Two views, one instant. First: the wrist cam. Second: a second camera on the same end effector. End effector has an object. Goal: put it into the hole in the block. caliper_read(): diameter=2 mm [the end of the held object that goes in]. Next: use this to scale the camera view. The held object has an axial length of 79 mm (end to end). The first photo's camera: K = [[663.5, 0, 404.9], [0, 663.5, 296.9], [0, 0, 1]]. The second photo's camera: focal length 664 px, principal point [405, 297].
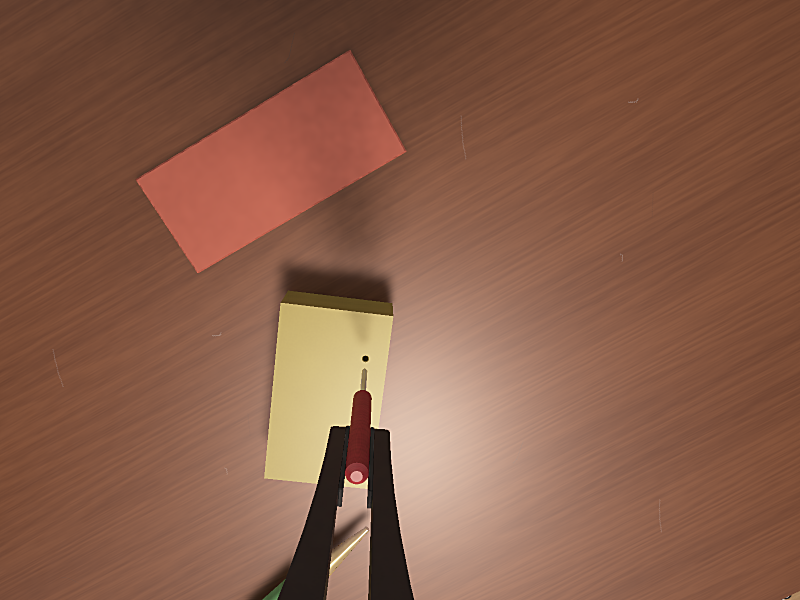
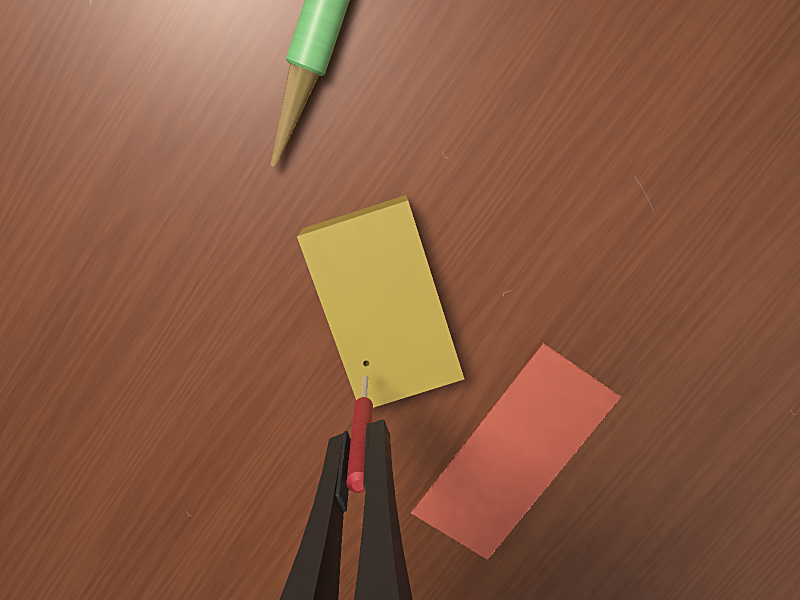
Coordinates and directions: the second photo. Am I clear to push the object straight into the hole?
Yes. It's lined up and straight, so push it straight in.
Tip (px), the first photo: [364, 368]
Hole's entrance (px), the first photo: [365, 358]
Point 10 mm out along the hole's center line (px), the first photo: [364, 367]
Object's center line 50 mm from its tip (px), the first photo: [360, 427]
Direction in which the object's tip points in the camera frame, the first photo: [-0.03, -0.24, 0.97]
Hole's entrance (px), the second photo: [366, 363]
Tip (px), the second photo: [365, 374]
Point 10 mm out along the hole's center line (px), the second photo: [365, 373]
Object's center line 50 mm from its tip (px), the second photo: [361, 435]
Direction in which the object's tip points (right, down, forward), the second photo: [-0.03, -0.24, 0.97]
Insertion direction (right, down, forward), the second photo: [-0.04, -0.24, 0.97]
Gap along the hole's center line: 12 mm
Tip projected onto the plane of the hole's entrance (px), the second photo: [366, 364]
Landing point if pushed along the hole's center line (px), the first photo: [365, 358]
